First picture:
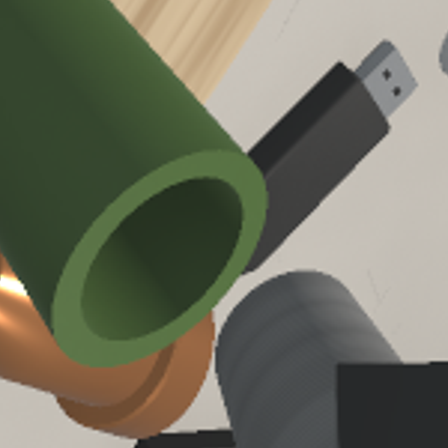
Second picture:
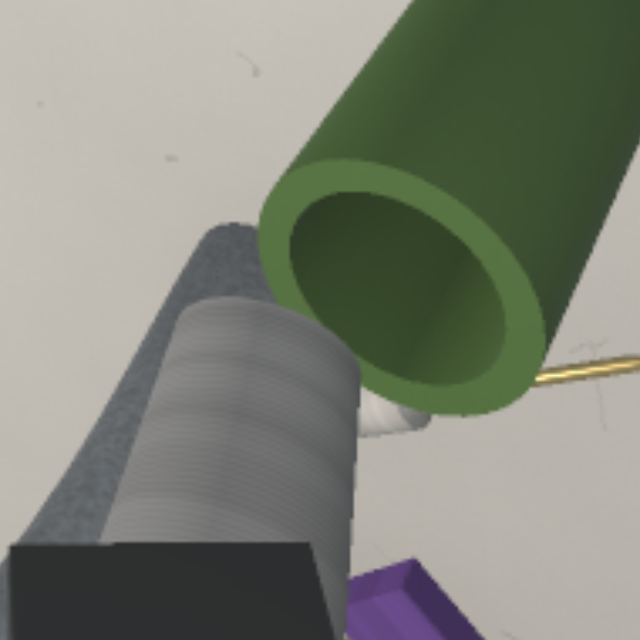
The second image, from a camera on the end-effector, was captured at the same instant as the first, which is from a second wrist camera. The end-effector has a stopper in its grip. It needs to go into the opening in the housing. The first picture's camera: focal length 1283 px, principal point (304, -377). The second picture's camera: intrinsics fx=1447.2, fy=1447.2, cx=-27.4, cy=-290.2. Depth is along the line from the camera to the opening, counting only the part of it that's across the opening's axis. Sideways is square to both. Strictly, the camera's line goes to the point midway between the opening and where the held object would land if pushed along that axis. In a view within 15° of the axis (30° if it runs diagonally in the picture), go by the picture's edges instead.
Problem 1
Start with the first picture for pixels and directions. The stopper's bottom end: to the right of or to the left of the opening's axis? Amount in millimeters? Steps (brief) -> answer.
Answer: Leading end at (287, 341), opening at (165, 259)
Gap along the axis ≈ 12.6 mm
Pushed straight in, it lands at (210, 243)
Its miss has a component of 45.6 px to the right
Scale that way ≈ 11.38 px/mm
Offset = 45.6 / 11.38 = 4.0 mm
Answer: Right, 4.0 mm

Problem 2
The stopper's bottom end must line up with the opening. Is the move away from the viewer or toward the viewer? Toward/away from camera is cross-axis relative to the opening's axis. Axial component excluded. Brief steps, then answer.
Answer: The first picture: leading end at (287, 341), opening at (165, 259)
The second picture: leading end at (266, 353), opening at (393, 289)
Let g be the gap along the axis, d the offset away from the first picture's camera, and s the offset to the right in the first picture
s ≈ 4.0 mm
In the first picture it looks 12.2 mm out along the axis: 0.82 g + 0.57 d - 0.01 s = 12.2
In the second picture it looks 9.0 mm out along the axis: 0.72 g - 0.56 d + 0.41 s = 9.0
Solving: g = 12.7 mm, d = 3.2 mm
Answer: Toward

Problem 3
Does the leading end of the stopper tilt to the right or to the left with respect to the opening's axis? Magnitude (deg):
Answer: Right, 9 deg

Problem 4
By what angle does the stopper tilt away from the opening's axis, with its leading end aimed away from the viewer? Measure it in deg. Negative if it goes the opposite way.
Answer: +19
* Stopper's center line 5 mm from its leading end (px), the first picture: (307, 381)
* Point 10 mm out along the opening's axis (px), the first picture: (224, 338)
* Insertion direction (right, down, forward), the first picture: [-0.59, -0.33, 0.73]
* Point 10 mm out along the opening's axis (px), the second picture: (342, 375)
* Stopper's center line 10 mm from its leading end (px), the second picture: (239, 487)
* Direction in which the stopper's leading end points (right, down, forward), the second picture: [0.33, -0.59, 0.73]
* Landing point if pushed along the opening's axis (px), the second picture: (335, 247)

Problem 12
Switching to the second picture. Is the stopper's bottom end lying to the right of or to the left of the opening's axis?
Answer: Left

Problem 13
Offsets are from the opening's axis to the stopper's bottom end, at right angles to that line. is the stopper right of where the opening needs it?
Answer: no
